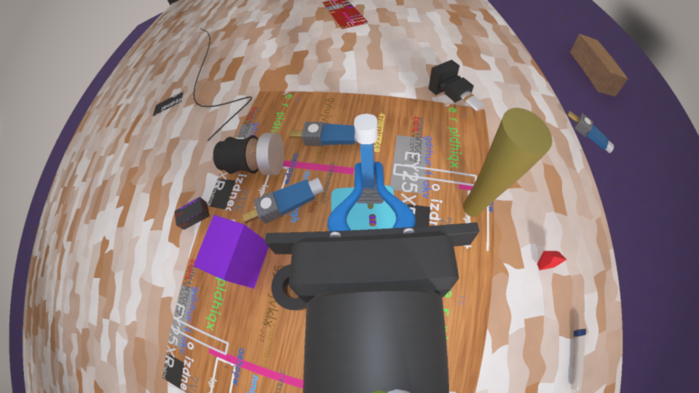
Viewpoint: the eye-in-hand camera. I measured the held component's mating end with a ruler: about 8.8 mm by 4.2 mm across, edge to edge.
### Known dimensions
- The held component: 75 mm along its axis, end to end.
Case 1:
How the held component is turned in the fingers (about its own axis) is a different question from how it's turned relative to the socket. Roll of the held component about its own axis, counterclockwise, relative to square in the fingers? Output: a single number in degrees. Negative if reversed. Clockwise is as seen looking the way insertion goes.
-4
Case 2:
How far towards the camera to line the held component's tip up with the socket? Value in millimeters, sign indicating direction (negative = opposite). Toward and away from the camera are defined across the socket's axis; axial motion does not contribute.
5.8
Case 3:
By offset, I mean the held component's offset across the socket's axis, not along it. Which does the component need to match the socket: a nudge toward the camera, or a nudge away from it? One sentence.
It needs a nudge toward the camera.
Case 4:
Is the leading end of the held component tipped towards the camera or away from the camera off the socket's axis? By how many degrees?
towards, 9°
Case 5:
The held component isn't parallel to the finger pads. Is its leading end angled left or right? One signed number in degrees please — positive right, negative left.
0
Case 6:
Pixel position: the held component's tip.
x=370, y=204
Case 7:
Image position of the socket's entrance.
x=372, y=220
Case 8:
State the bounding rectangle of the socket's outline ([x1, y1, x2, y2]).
[368, 214, 376, 226]
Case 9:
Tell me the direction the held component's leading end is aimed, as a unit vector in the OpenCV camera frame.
[0.11, 0.56, 0.82]
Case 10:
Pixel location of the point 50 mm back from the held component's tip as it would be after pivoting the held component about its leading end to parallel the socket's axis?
x=368, y=167
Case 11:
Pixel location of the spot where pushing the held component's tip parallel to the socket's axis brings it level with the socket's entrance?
x=371, y=213
